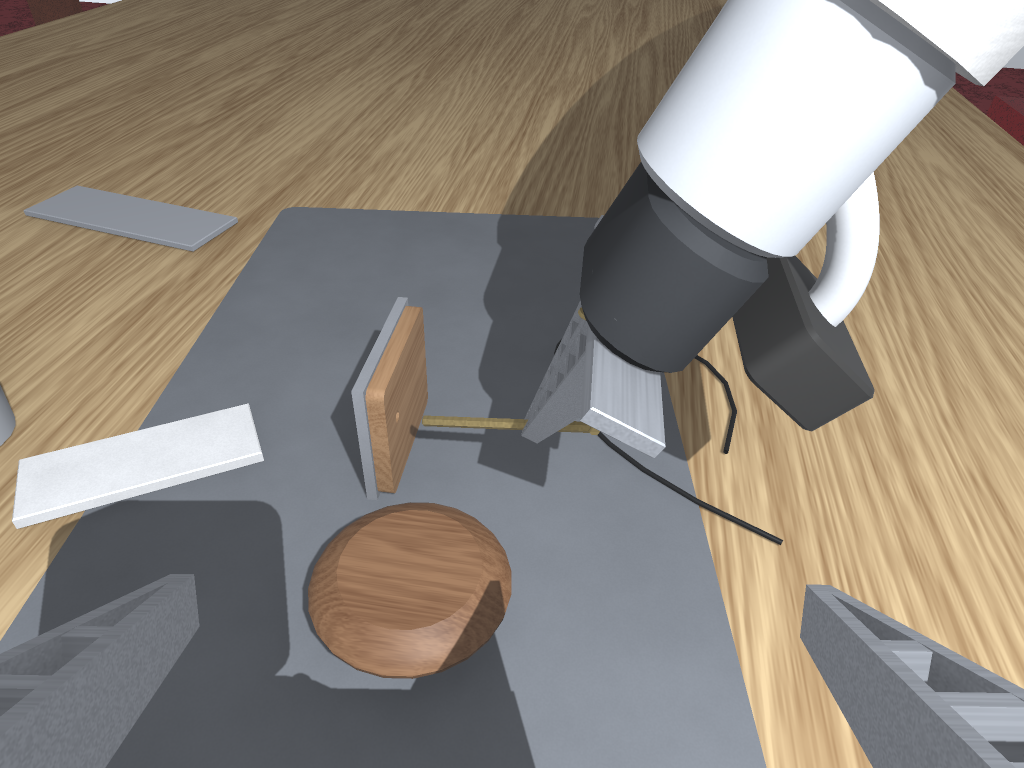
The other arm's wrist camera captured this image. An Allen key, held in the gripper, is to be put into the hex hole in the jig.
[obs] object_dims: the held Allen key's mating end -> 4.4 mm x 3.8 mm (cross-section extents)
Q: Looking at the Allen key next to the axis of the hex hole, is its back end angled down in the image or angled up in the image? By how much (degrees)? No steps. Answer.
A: Up, 4°

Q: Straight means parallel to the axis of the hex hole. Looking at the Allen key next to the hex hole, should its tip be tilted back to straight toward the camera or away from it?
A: Its tip should be tilted back toward the camera.

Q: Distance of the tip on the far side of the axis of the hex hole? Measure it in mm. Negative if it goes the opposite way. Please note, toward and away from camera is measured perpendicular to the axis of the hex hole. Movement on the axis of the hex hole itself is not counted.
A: -0.7

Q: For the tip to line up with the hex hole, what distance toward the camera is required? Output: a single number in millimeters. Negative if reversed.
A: -0.7

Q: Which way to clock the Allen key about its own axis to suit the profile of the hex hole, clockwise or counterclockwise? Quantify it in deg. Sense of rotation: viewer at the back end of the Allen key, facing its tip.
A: Can't tell exactly from this view: probably between 36° clockwise and 7° counterclockwise. I'd look again from closer, or from another side.

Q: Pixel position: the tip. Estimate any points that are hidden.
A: (423, 420)

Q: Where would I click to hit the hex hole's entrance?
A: (397, 416)

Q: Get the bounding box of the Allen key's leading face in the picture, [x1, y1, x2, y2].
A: [421, 415, 424, 425]

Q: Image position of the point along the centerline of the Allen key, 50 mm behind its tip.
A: (546, 425)

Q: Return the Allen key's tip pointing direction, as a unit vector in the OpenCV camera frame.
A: [-0.98, -0.03, 0.19]

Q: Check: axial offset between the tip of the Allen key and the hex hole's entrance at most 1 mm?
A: No

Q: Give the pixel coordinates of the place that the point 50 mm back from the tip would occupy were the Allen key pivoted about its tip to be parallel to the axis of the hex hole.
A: (546, 434)

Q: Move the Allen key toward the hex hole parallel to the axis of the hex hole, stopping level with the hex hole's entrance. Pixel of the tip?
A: (396, 417)
